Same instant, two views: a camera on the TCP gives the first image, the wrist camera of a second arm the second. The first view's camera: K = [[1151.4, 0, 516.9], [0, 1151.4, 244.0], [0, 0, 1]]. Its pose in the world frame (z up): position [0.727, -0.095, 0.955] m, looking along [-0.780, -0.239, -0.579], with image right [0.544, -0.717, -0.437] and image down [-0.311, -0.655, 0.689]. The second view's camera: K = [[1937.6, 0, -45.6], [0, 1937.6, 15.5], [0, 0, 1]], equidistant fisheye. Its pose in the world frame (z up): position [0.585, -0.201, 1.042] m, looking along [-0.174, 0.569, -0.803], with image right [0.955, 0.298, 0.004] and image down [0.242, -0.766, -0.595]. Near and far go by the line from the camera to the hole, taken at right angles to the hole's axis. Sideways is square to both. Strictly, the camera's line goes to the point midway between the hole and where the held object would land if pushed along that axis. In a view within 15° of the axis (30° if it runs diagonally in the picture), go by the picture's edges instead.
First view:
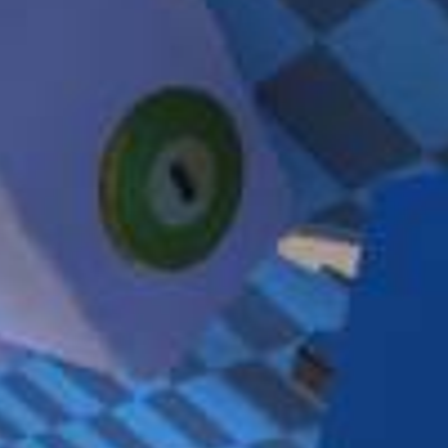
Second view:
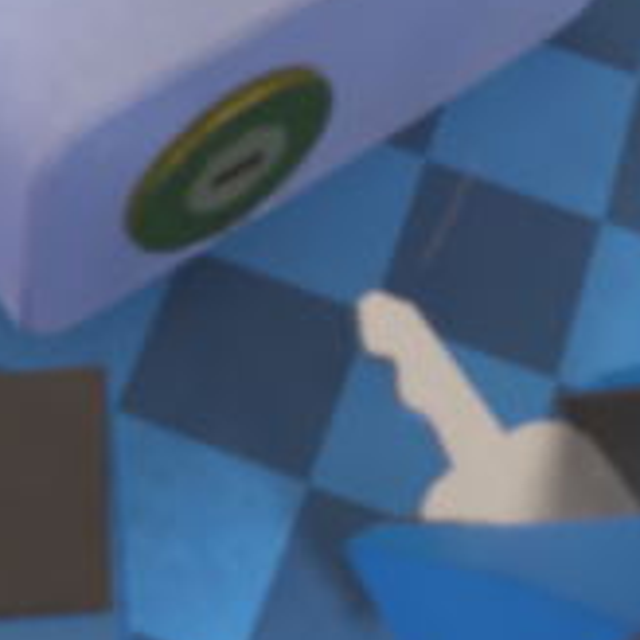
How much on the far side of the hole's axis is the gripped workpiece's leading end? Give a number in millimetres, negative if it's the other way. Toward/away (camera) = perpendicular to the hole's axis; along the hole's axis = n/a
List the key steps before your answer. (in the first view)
The first view: tip at [284, 242], hole at [183, 182]
The second view: tip at [364, 302], hole at [237, 169]
Let g be the gap along the axis, d the offset away from the first view's camera, and s the offset downward in the first view
s ≈ 4.8 mm
In the first view it looks 13.5 mm out along the axis: 0.73 g + 0.68 d - 0.01 s = 13.5
In the second view it looks 1.1 mm across the axis (right is positive): -0.98 d - 0.22 s = 1.1
Solving: g = 20.6 mm, d = -2.2 mm
Answer: -2.2
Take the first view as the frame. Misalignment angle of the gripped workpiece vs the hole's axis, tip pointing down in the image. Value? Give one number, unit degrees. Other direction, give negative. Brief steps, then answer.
Tip at [284, 242]
10 mm back along its center line: [352, 254]
If it were straight, that would be at [348, 257]
The difference has a component of 3.6 px up in the image
At about 8.13 px/mm, that's 3.6 / 8.13 = 0.4 mm
Its rear end leans asin(0.4 / 10) = 2° that way, so its tip points down in the image
Answer: 2
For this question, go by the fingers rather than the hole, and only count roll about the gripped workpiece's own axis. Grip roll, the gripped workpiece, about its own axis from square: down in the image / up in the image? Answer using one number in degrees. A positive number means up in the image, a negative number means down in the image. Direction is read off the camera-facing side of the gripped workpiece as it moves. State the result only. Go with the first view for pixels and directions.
5
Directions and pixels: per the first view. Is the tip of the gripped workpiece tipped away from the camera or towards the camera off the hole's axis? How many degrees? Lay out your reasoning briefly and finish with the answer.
Tip at [284, 242]
10 mm back along its center line: [352, 254]
If it were straight, that would be at [348, 257]
The difference has a component of 4.1 px away from the camera
At about 4.63 px/mm, that's 4.1 / 4.63 = 0.9 mm
Its rear end leans asin(0.9 / 10) = 5° that way, so its tip points towards the camera
Answer: Towards, 5°
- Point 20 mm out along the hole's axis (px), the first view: [299, 206]
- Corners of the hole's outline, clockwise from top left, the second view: [212, 177], [265, 147], [261, 161], [209, 192]
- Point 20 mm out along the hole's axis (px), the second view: [360, 316]
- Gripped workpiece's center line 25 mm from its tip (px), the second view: [517, 517]
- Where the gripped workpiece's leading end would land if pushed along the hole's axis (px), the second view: [233, 147]
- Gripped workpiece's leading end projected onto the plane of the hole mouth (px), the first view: [163, 214]
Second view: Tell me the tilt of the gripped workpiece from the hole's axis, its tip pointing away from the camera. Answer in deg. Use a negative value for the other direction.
-4
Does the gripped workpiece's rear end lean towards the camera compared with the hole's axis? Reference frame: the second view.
No
